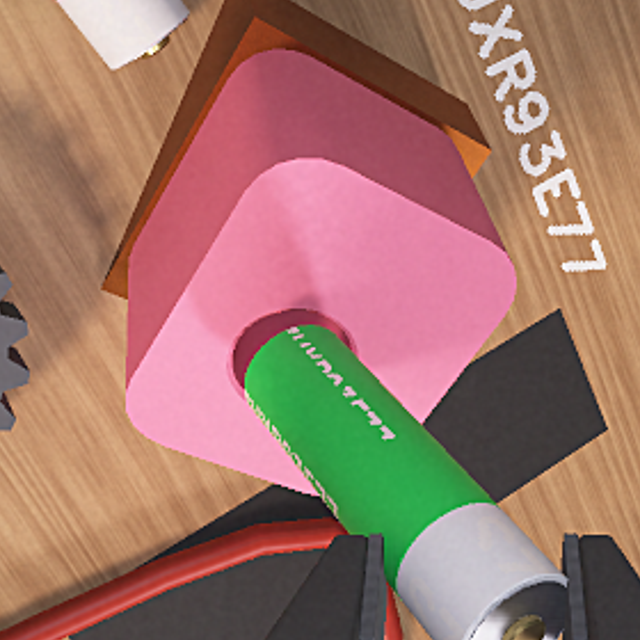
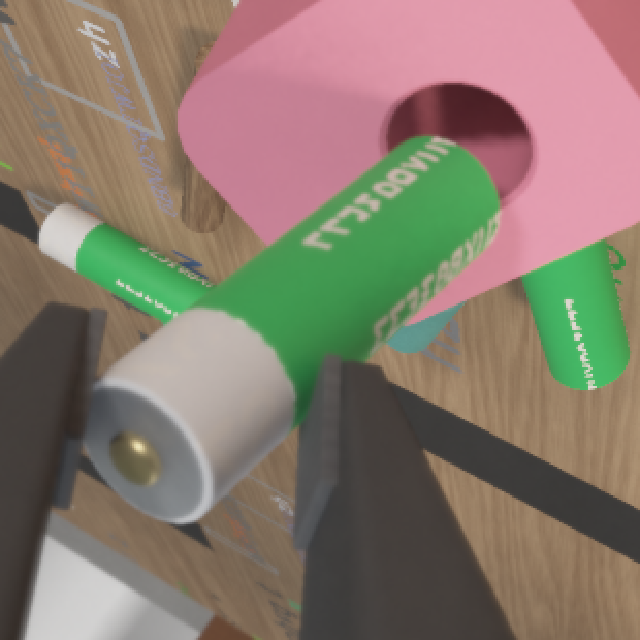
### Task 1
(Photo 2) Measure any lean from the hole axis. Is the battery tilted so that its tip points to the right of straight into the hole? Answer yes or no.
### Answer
yes
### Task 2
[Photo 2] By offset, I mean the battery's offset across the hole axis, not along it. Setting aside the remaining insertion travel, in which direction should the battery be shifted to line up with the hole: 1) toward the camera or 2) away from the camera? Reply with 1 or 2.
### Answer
1
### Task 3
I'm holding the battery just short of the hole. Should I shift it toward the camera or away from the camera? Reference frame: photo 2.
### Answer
I should shift it toward the camera.
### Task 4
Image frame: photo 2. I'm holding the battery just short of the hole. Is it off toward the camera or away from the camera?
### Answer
It's off away from the camera.
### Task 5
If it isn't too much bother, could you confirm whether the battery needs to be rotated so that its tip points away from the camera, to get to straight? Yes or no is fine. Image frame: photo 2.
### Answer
No
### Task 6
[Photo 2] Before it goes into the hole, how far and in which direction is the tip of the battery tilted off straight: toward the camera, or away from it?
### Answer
2° away from the camera
